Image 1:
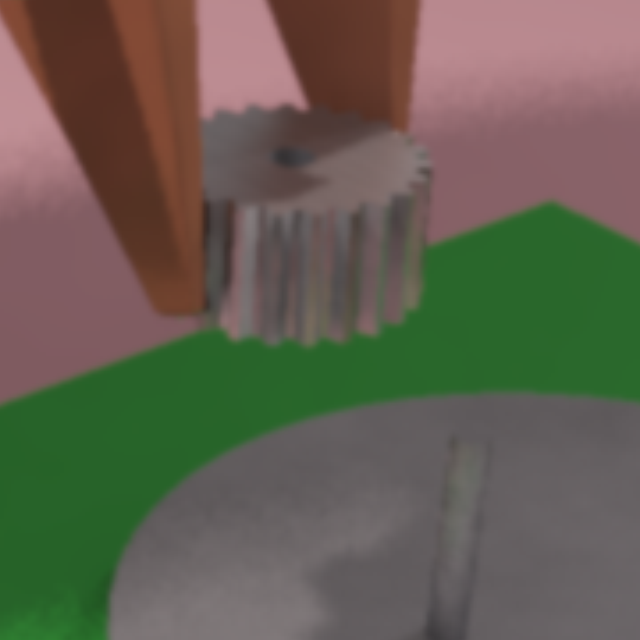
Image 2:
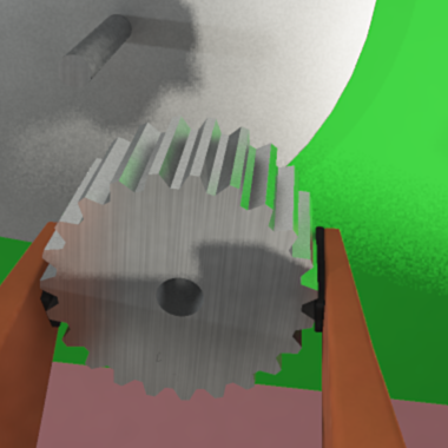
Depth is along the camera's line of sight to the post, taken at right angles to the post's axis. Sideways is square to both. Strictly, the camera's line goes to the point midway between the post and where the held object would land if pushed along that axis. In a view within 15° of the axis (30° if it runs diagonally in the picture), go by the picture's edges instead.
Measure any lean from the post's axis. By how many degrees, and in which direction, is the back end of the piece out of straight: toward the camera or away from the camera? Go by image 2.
2°, away from the camera

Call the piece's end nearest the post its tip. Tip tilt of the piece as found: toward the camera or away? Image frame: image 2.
As found, the tip is tilted 2° toward the camera.

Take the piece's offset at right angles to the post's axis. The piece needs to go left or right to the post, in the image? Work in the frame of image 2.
Left

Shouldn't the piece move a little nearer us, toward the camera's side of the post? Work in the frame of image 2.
Yes

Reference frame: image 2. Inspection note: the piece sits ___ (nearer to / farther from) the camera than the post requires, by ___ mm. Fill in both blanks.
Farther from, 1.9 mm

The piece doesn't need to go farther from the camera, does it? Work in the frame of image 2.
No, it doesn't.
